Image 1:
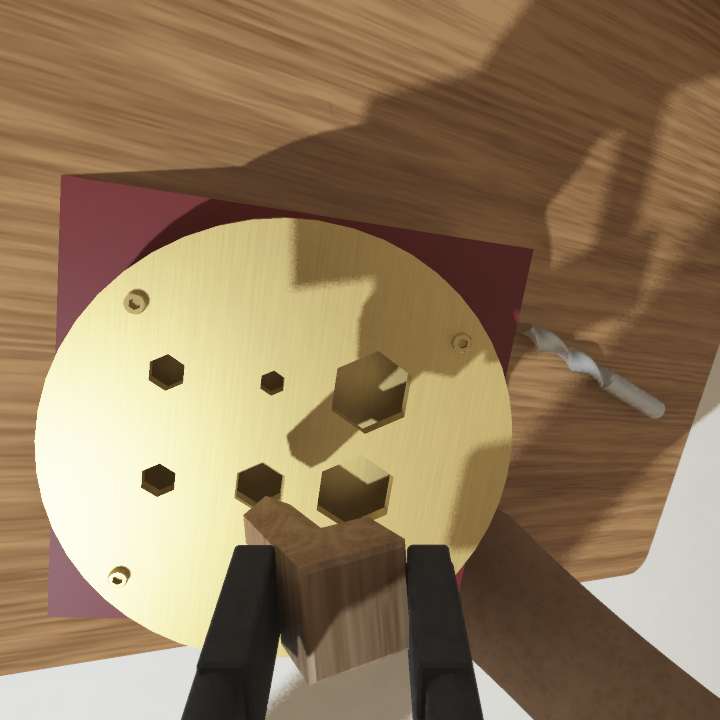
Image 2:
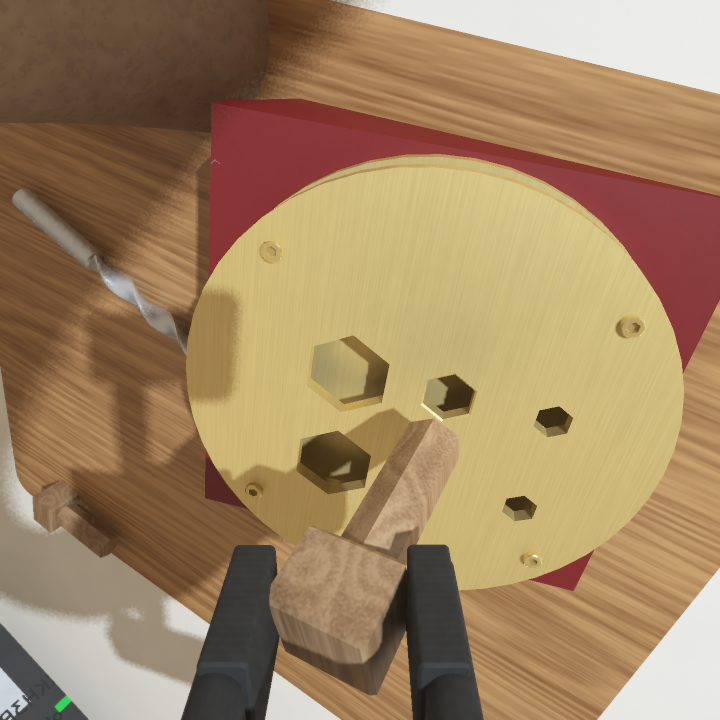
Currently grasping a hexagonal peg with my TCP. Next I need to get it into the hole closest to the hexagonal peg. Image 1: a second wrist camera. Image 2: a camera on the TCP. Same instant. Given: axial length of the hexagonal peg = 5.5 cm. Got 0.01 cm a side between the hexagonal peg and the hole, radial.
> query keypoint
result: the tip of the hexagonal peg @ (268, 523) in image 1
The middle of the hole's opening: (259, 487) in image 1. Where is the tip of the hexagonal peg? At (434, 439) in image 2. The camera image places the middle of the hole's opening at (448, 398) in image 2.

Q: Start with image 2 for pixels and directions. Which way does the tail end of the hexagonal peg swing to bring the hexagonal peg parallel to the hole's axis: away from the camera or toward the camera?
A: toward
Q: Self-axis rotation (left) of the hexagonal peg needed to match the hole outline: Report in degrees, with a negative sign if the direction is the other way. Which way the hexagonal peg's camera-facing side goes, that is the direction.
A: -10
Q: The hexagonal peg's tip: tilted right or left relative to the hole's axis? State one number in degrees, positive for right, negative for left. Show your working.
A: Tip at (434, 439)
50 mm back along its center line: (332, 626)
If it were straight, that would be at (412, 617)
The difference has a component of 82.8 px left
At about 5.75 px/mm, that's 82.8 / 5.75 = 14.4 mm
Its tail end leans asin(14.4 / 50) = 17° that way, so its tip points right
=> 17
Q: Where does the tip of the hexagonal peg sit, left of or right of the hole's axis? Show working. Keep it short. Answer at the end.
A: Tip at (434, 439), hole at (448, 398)
Gap along the axis ≈ 19.9 mm
Pushed straight in, it lands at (439, 396)
Its miss has a component of 8.9 px left
Scale that way ≈ 3.74 px/mm
Offset = 8.9 / 3.74 = 2.4 mm
=> left
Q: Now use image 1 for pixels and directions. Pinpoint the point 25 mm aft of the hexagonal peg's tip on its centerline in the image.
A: (301, 555)
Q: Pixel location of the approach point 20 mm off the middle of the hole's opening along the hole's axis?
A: (259, 523)
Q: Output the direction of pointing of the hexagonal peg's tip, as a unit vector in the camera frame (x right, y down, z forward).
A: [-0.44, -0.02, 0.90]
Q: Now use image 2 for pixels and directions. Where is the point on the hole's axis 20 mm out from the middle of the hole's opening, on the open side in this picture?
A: (444, 442)
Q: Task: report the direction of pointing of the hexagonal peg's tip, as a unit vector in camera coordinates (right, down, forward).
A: [0.46, -0.59, 0.66]
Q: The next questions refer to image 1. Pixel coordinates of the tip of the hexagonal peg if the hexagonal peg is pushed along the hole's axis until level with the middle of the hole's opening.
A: (268, 487)
